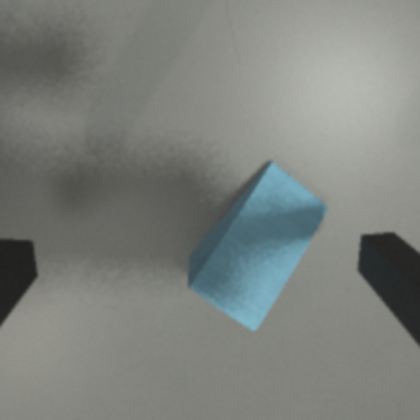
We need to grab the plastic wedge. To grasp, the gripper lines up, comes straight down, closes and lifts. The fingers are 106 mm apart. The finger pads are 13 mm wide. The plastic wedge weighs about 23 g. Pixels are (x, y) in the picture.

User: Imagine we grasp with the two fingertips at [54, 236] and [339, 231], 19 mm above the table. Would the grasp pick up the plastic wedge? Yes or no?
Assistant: No
